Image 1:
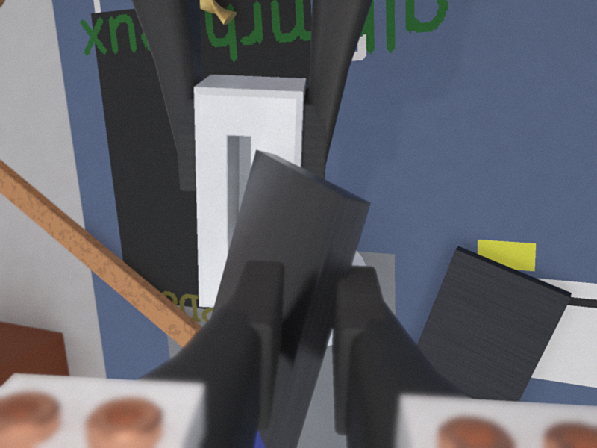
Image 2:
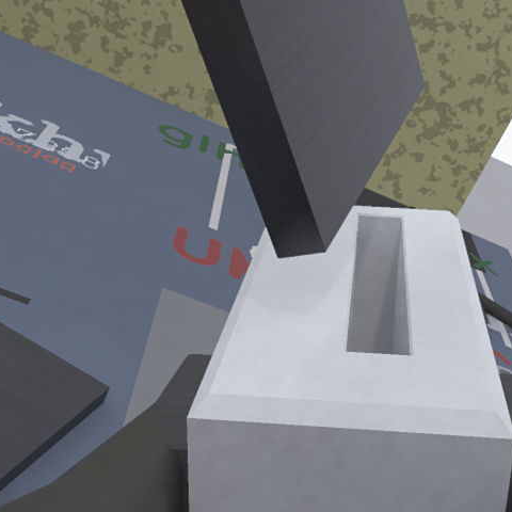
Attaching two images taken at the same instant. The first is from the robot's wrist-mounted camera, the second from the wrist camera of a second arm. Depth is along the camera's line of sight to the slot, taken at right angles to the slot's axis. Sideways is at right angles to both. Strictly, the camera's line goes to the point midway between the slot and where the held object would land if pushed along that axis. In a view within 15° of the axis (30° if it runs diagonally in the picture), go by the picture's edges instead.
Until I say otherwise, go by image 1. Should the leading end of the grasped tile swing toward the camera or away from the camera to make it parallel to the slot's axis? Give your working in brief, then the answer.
Leading end at (242, 237)
50 mm back along its center line: (293, 300)
If it were straight, that would be at (210, 330)
The difference has a component of 47.0 px toward the camera
At about 4.32 px/mm, that's 47.0 / 4.32 = 10.9 mm
Its rear end leans asin(10.9 / 50) = 13° that way, so its leading end points away from the camera
Answer: Toward

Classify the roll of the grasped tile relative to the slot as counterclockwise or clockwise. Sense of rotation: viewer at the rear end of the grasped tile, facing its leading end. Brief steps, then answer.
Across its leading end, its midline runs from (219, 319) to (265, 151)
Matched to the slot, that would run from (242, 320) to (242, 148)
So it's rolled about 15° clockwise
Answer: Clockwise

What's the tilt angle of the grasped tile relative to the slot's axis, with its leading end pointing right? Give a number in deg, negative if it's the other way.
-16

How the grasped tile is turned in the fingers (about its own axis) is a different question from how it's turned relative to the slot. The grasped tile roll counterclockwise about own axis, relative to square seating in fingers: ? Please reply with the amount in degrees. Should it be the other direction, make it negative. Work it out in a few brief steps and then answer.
Across its leading end, its midline runs from (219, 319) to (265, 151)
Square in the fingers, that would run from (240, 320) to (244, 148)
So it's rolled about 14° clockwise
Answer: -14

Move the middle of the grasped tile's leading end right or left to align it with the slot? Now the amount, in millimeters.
2.7 mm left
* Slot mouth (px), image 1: (238, 219)
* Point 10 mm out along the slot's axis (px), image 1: (234, 231)
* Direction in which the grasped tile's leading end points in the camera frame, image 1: [-0.29, -0.24, 0.93]
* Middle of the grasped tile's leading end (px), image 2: (364, 159)
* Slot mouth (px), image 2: (379, 269)
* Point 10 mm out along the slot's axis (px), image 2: (384, 196)
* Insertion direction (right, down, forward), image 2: [-0.04, 0.92, 0.40]
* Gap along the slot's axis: 14.7 mm
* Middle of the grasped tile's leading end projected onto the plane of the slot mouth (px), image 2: (357, 268)
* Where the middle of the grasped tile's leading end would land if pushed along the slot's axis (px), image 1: (248, 219)

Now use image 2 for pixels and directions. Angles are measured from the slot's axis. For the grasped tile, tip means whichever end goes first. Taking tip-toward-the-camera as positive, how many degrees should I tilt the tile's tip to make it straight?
8 degrees

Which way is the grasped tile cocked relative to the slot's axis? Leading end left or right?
Right

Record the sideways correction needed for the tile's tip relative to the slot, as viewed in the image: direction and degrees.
Left, 19°
